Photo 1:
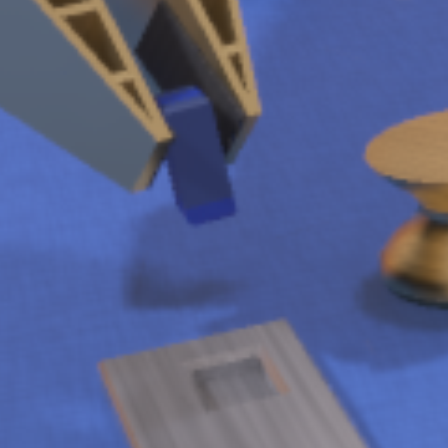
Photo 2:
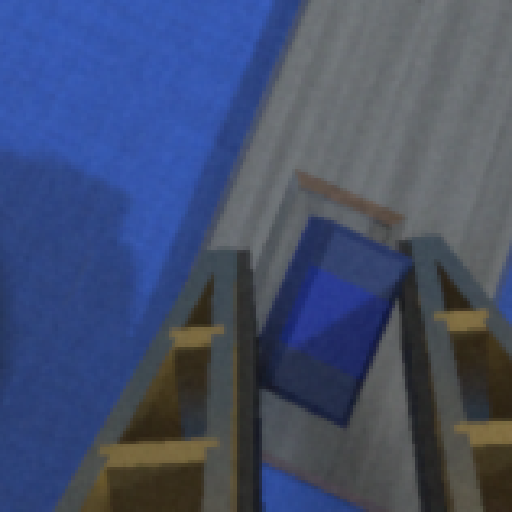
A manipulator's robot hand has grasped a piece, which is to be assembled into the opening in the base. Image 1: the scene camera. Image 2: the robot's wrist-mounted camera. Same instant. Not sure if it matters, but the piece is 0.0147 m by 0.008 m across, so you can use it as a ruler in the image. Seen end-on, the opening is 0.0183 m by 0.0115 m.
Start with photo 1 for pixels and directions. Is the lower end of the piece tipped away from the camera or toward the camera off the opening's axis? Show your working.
If it were straight, the piece would be seen about 69° from end-on
It's seen about 76° from end-on
Its top leans 76 - 69 = 7° away from the camera, so its lower end points toward the camera
Answer: toward
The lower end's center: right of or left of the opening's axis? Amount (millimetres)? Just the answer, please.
left, 0.6 mm
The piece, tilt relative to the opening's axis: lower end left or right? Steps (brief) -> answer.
Lower end at [207, 212]
20 mm back along its center line: [179, 97]
If it were straight, that would be at [190, 99]
The difference has a component of 11.4 px left
At about 6.19 px/mm, that's 11.4 / 6.19 = 1.8 mm
Its top leans asin(1.8 / 20) = 5° that way, so its lower end points right
Answer: right
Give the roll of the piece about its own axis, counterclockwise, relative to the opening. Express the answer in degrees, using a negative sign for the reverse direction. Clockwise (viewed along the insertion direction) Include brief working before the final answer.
Across its lower end, its midline runs from [188, 217] to [226, 207]
Matched to the opening, that would run from [188, 217] to [226, 206]
So it's rolled about 1° clockwise
Answer: -1
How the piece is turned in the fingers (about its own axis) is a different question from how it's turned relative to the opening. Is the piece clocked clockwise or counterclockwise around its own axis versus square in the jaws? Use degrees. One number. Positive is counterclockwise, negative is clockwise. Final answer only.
-28
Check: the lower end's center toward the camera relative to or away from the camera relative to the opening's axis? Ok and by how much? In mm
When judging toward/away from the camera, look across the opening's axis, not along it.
away, 5.6 mm
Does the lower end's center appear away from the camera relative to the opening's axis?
yes
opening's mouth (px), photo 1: [235, 377]
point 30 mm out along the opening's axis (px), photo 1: [211, 212]
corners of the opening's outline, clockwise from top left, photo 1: [190, 363], [256, 348], [281, 390], [212, 407]
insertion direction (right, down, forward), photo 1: [0.08, 0.94, 0.32]
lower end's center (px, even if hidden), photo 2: [316, 306]
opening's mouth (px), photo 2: [318, 280]
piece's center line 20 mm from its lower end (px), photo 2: [338, 322]
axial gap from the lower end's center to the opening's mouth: 27.9 mm
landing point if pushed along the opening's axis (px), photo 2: [297, 328]
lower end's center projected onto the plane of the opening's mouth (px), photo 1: [229, 363]
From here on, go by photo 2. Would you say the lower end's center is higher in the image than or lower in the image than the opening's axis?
lower
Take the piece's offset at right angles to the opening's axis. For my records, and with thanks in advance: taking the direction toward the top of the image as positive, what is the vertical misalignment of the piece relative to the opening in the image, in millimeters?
-5.1 mm
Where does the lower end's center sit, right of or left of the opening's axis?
left
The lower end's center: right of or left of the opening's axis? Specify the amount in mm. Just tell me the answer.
left, 2.5 mm
